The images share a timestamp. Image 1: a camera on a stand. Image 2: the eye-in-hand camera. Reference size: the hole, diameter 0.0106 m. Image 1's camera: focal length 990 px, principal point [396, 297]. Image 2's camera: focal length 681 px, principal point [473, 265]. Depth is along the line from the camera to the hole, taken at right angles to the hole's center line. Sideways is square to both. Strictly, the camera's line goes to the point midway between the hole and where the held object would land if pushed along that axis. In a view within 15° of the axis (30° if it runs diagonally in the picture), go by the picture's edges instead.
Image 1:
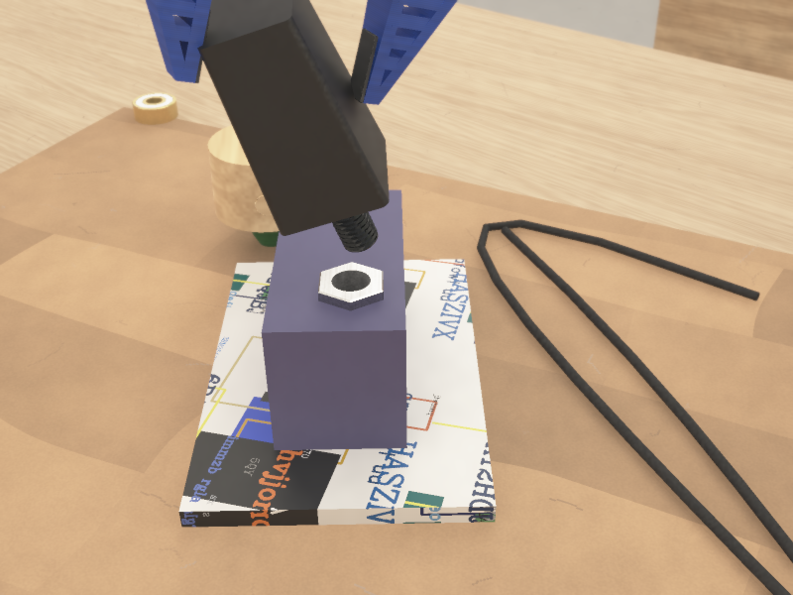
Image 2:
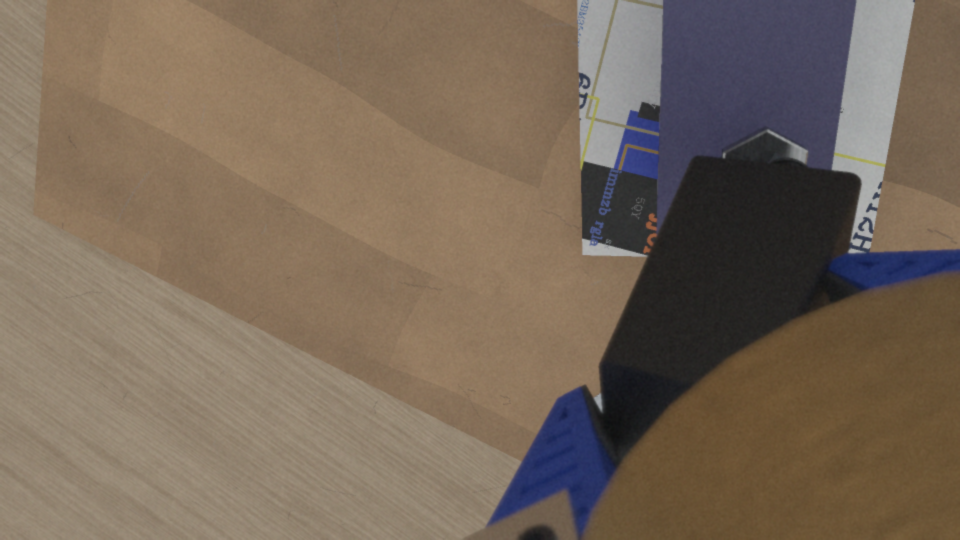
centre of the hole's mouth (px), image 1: [351, 280]
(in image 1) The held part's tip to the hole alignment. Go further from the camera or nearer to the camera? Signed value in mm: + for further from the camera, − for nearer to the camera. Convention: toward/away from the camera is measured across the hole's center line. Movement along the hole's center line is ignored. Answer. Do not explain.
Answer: -2.7
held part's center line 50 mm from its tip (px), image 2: [719, 333]
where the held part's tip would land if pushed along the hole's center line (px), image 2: [779, 161]
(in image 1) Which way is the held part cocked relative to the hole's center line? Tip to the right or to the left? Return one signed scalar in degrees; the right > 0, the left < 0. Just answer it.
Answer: 18.7
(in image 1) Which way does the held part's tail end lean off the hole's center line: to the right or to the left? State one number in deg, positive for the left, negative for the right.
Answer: 18.7
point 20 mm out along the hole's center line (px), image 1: [348, 215]
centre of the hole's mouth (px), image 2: [763, 173]
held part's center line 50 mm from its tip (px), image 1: [286, 89]
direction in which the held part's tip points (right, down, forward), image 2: [0.51, -0.58, 0.64]
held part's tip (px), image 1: [361, 240]
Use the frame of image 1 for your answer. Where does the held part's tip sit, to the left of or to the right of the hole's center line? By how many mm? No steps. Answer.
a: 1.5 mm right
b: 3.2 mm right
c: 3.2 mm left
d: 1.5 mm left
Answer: b
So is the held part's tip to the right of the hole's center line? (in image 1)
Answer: yes
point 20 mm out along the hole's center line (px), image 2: [776, 206]
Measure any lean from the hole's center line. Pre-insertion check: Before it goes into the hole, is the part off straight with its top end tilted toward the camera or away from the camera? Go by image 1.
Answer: Its top end is tilted 11.1° toward the camera.
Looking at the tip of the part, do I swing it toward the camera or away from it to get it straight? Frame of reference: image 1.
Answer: Toward
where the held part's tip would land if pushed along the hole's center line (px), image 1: [362, 274]
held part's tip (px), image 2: [787, 177]
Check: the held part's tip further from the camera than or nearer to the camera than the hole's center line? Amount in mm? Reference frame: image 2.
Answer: nearer, 1.2 mm
